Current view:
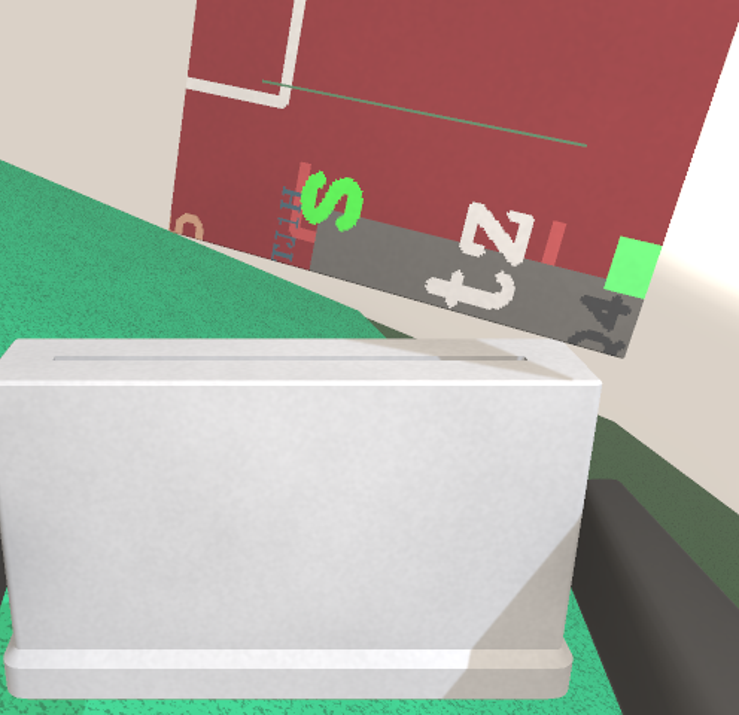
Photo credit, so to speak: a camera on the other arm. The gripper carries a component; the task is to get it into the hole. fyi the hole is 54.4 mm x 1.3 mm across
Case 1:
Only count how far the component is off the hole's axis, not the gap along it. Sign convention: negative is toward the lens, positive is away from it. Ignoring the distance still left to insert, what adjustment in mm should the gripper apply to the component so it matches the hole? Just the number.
-1.6
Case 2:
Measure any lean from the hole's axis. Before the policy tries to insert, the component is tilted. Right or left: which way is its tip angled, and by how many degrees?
Left, 9 degrees
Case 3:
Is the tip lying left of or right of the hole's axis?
right
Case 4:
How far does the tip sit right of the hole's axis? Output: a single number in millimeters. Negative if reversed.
9.4
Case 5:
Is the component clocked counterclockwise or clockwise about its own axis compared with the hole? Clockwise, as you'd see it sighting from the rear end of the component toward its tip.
clockwise
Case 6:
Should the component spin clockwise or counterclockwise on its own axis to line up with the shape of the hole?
counterclockwise
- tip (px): (374, 288)
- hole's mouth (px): (290, 358)
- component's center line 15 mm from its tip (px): (404, 155)
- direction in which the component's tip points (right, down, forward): [-0.16, 0.92, 0.36]
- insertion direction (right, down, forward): [0.00, 0.93, 0.36]
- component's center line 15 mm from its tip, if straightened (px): (381, 153)
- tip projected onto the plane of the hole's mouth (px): (371, 355)
